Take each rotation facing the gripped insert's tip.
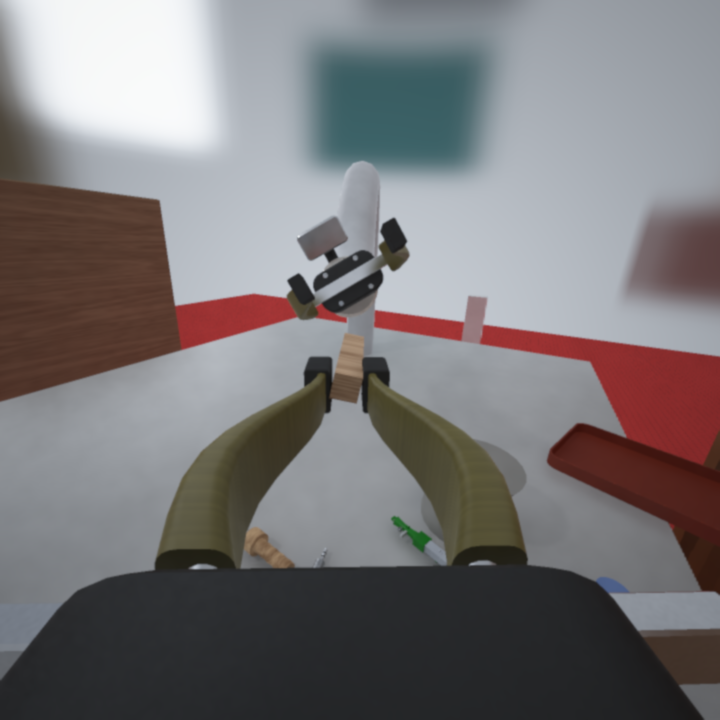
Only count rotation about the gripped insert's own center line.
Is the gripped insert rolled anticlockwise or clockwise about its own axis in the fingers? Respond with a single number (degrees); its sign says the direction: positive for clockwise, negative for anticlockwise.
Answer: -11
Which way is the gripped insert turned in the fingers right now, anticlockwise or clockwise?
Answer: Anticlockwise
